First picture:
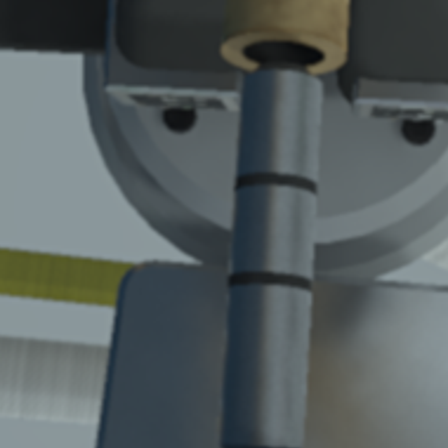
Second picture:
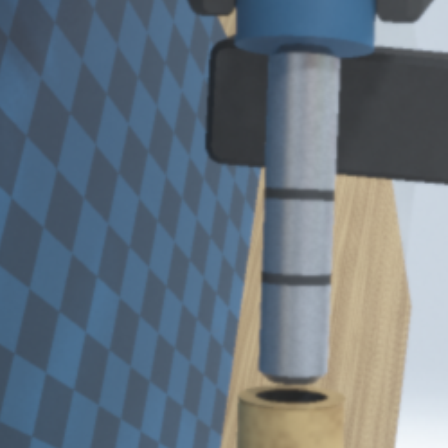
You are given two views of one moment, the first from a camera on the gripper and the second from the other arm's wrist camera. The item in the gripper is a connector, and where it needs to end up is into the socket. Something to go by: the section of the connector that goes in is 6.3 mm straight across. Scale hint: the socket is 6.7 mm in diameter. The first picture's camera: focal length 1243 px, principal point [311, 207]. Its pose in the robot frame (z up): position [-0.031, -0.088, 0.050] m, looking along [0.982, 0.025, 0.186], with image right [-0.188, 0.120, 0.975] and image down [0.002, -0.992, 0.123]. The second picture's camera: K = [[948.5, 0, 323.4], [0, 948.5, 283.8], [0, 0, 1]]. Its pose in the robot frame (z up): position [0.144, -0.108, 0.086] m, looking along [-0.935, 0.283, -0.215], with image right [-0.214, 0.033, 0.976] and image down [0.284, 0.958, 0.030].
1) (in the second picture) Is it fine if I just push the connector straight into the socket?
Yes. It's lined up and straight, so slide it straight in.
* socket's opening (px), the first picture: [283, 54]
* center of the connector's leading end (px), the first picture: [282, 72]
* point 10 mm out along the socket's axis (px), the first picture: [276, 176]
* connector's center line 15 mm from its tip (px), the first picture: [271, 259]
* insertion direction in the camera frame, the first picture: [0.05, -0.97, 0.22]
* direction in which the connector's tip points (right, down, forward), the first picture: [0.05, -0.97, 0.22]
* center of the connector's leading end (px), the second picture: [292, 380]
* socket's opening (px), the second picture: [291, 396]
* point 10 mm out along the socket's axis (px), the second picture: [295, 288]
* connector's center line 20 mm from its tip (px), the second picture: [300, 160]
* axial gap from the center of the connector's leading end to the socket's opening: 1 mm
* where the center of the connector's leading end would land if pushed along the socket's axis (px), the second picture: [291, 396]
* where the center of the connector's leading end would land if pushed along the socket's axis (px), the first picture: [283, 54]
